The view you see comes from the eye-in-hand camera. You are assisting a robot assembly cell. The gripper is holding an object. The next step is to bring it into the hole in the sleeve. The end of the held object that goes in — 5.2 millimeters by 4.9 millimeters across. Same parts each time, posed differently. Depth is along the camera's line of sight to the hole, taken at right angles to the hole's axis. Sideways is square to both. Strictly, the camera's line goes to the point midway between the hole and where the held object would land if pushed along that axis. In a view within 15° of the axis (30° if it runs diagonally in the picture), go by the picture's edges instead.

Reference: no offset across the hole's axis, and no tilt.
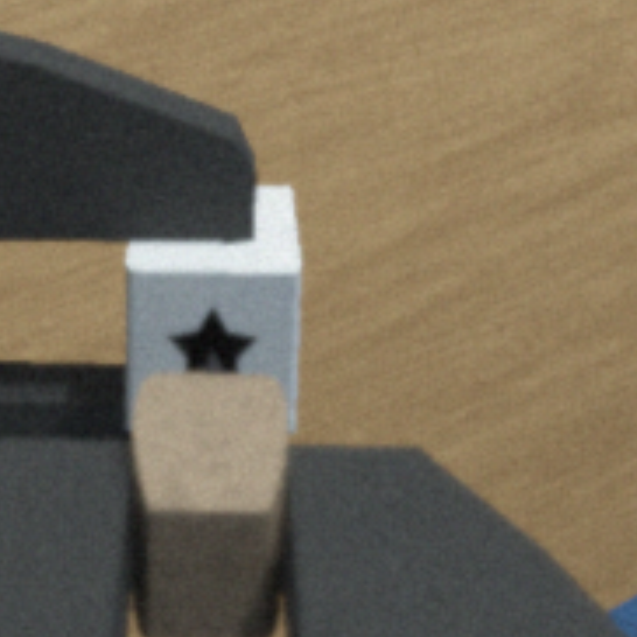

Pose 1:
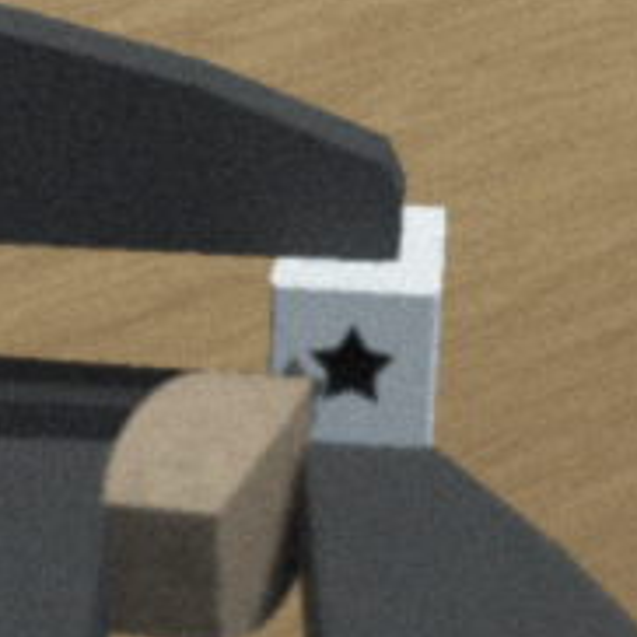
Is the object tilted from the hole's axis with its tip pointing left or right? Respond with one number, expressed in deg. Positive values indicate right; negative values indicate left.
9

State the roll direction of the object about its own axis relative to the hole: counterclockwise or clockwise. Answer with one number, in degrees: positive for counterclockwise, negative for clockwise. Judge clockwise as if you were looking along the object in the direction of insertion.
3

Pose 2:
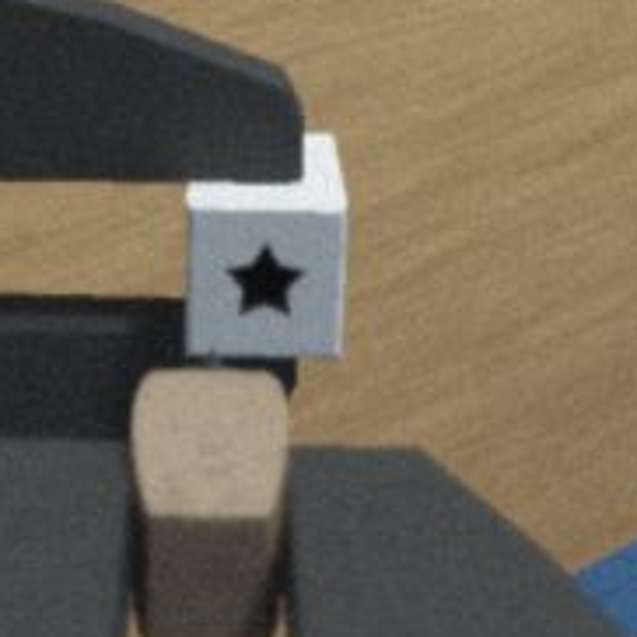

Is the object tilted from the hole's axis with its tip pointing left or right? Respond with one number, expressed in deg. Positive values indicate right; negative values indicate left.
0

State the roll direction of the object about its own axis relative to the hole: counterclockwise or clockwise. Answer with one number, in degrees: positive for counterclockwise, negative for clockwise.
0

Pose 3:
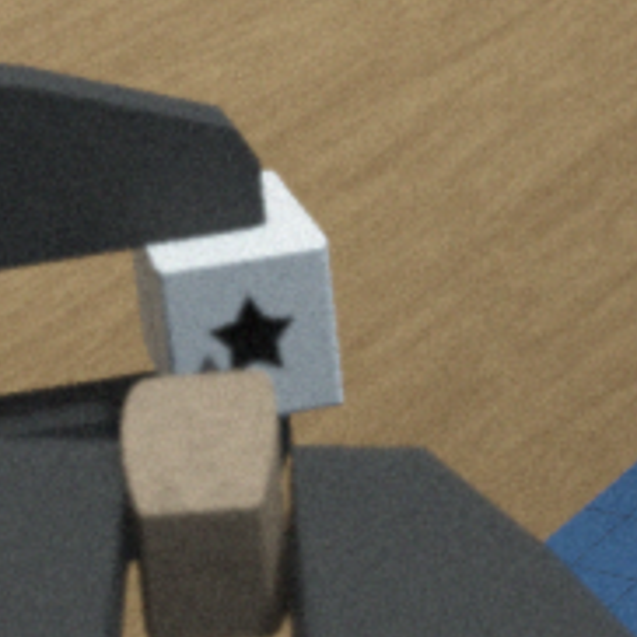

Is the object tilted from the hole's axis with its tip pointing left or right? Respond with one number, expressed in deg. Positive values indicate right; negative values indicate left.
9

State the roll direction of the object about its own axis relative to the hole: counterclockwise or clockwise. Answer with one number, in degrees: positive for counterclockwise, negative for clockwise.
-2

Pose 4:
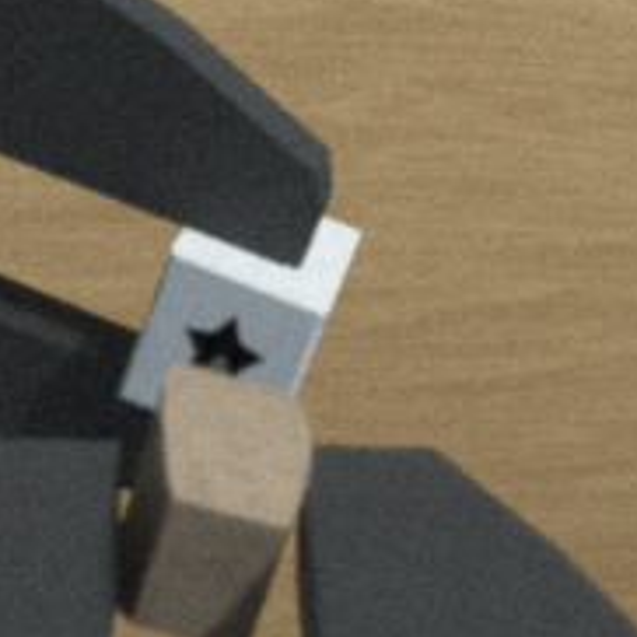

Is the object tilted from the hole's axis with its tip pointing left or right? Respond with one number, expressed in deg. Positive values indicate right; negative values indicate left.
-9

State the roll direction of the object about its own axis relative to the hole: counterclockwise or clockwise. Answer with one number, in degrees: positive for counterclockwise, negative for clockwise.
3

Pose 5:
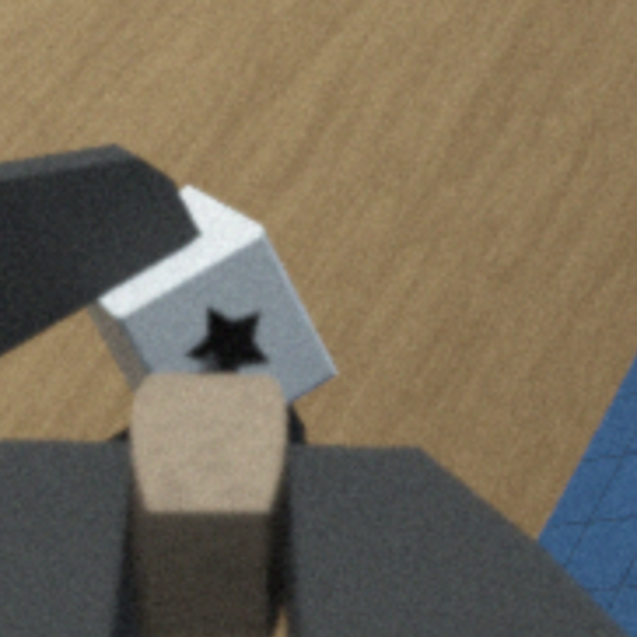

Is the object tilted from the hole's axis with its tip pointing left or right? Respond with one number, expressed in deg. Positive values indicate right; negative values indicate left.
15

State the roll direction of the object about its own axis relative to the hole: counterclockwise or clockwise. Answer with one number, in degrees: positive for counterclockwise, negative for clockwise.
-27

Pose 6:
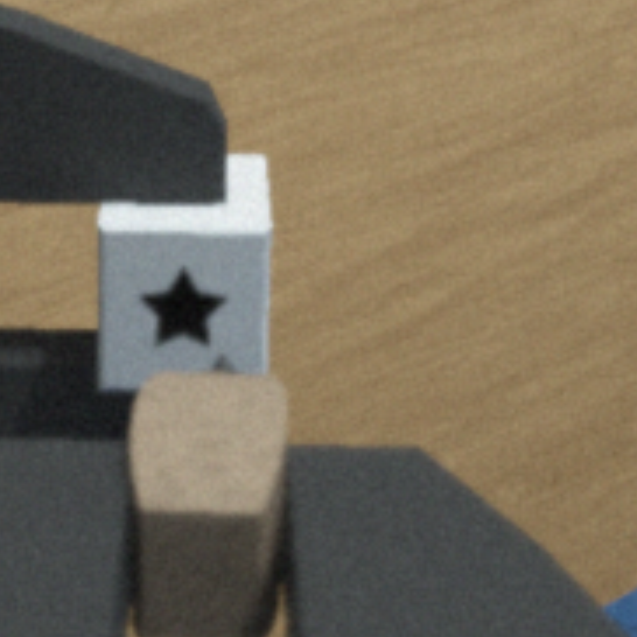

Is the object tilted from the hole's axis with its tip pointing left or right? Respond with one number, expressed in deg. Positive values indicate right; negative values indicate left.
2

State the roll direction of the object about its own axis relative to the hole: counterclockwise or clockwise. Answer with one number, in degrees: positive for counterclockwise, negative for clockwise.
0

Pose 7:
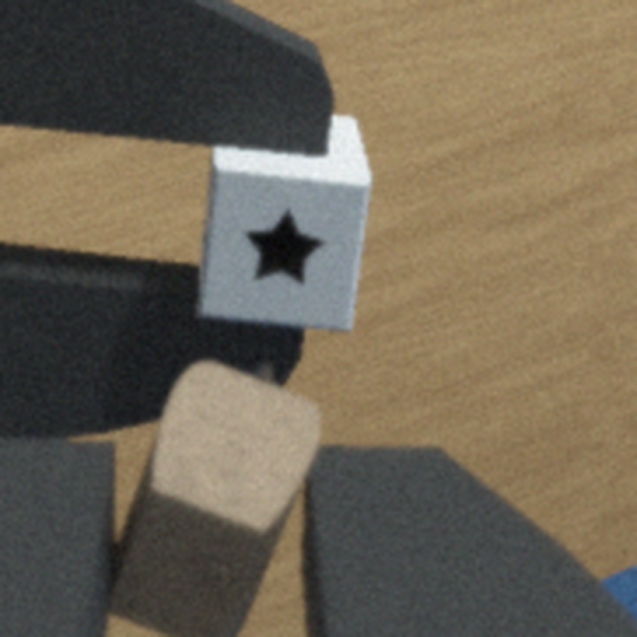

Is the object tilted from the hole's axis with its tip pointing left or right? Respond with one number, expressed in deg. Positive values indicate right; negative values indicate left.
8

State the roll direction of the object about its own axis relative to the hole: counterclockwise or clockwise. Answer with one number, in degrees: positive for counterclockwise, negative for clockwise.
-13
